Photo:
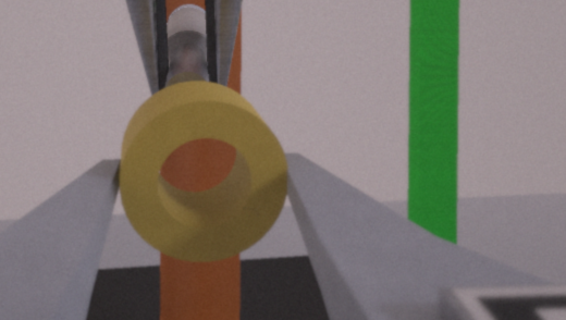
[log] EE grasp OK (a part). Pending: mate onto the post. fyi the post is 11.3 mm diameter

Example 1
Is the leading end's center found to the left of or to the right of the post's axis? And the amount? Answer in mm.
Right, 1.8 mm

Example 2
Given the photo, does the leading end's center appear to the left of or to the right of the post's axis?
Right

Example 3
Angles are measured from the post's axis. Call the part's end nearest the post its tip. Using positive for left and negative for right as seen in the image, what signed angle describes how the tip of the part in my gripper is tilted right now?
5°

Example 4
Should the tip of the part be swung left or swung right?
It should be swung right.

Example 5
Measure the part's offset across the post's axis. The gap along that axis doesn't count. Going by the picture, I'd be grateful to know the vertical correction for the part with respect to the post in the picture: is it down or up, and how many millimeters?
Up, 5.0 mm

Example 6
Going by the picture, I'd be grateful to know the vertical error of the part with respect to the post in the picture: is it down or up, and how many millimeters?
Down, 5.0 mm

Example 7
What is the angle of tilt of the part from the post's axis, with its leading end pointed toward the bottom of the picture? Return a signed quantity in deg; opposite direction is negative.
0

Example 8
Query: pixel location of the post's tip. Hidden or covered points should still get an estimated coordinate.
[187, 94]

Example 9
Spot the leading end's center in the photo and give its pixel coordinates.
[195, 153]

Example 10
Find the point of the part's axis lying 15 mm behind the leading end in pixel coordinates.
[204, 180]

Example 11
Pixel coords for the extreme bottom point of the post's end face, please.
[187, 116]

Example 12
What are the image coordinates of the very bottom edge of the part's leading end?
[195, 222]

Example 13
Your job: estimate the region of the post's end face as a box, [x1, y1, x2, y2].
[164, 71, 210, 116]

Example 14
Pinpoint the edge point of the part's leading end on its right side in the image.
[268, 151]

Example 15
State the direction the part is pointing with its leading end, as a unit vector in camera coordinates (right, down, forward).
[-0.07, -0.19, 0.98]

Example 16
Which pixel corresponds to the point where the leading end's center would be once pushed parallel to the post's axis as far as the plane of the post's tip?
[194, 114]

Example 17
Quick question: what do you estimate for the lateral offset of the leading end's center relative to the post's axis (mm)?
5.3 mm
